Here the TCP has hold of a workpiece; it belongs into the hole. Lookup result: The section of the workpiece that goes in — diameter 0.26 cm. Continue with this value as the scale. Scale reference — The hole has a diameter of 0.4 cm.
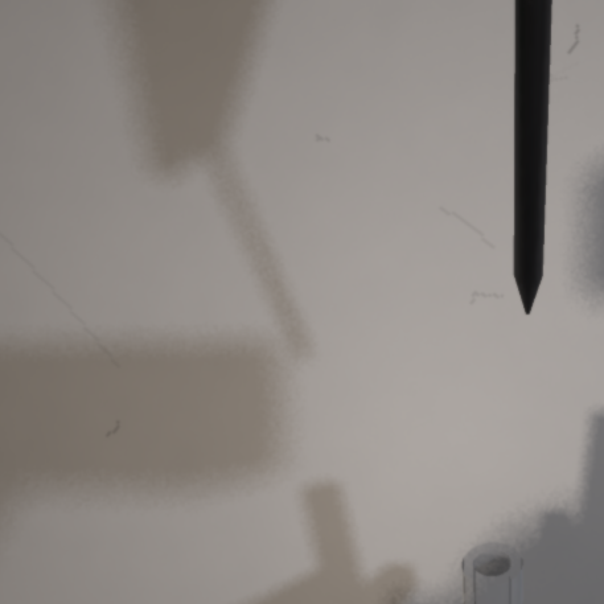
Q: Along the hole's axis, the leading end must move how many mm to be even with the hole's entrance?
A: 27.6 mm
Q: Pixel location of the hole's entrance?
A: [492, 562]
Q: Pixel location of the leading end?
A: [527, 313]
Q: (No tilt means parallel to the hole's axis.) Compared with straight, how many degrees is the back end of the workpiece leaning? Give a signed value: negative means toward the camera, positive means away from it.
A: -12.8°
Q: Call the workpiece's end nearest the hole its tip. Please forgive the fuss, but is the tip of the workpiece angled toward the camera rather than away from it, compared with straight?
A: No
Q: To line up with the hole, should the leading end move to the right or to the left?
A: Left
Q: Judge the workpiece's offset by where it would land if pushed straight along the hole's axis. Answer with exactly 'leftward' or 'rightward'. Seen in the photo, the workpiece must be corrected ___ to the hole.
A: leftward
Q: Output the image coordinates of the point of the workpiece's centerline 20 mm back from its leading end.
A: [532, 76]
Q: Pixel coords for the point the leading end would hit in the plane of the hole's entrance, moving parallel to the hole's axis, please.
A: [524, 562]
